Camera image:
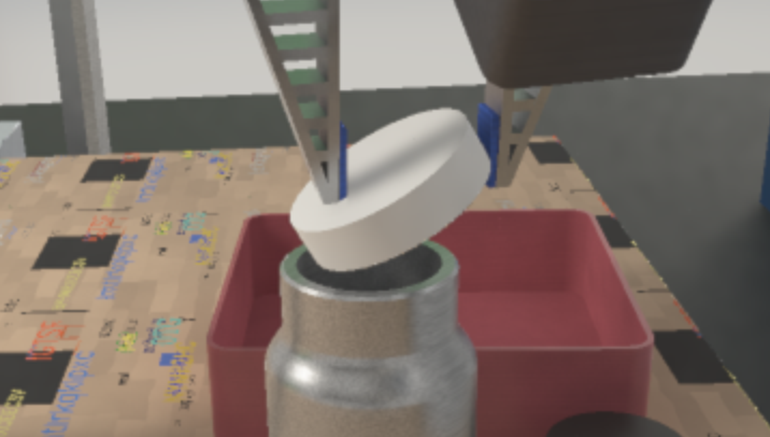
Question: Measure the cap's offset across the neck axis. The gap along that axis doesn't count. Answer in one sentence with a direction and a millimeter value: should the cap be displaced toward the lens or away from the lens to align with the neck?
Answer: It should be displaced 3.8 mm toward the lens.
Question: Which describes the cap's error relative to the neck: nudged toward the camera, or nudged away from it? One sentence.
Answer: It's nudged away from the camera.
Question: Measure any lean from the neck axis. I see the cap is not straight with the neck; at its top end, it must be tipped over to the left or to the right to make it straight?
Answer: It must be tipped to the right.
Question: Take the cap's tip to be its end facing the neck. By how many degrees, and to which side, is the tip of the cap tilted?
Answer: 28° to the right
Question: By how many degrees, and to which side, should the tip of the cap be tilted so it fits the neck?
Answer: 28° to the left
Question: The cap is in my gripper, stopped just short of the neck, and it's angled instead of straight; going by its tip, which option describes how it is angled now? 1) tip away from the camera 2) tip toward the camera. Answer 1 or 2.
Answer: 1
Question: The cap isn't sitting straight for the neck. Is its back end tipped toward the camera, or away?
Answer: Toward
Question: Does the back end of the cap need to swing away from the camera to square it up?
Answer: Yes
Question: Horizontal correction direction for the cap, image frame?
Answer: left
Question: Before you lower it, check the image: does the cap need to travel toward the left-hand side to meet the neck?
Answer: Yes
